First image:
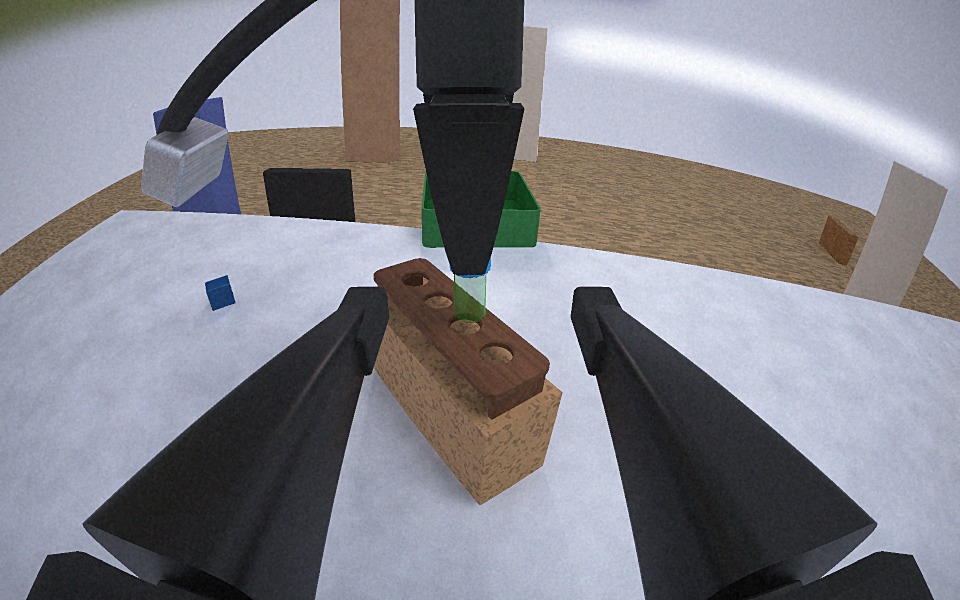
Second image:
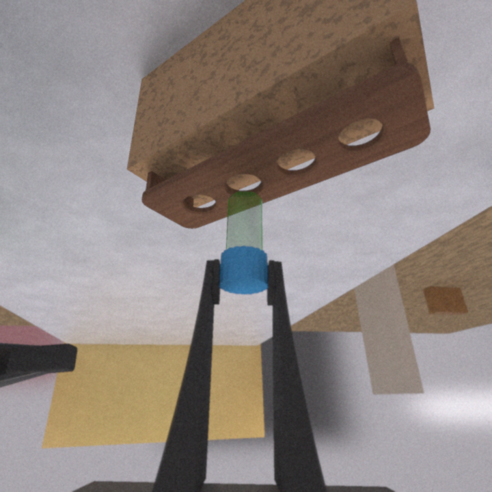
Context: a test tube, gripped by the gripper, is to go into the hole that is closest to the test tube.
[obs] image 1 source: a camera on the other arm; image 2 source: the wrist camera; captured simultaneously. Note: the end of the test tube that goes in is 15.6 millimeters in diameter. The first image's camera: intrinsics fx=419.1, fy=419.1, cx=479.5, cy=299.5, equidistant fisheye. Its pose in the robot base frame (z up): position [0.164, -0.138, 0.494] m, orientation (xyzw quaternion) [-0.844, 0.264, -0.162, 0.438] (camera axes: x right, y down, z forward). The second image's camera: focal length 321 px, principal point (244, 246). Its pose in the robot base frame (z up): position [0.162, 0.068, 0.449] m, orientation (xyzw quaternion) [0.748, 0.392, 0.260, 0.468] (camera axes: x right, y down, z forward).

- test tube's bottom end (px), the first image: (470, 314)
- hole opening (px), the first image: (465, 323)
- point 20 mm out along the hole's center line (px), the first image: (465, 291)
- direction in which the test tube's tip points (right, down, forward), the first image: [-0.01, 0.80, 0.60]
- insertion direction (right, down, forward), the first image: [-0.04, 0.83, 0.56]
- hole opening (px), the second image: (243, 186)
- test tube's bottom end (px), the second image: (245, 200)
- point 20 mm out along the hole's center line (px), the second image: (244, 224)
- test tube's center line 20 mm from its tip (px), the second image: (244, 238)
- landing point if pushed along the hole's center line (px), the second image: (244, 189)
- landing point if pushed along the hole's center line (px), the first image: (469, 322)

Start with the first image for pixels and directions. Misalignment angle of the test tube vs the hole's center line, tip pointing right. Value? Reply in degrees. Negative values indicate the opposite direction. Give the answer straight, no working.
+2

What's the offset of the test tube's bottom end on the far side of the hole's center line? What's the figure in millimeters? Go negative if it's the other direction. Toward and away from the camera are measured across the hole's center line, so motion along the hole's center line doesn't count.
+0.6

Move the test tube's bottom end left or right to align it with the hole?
left
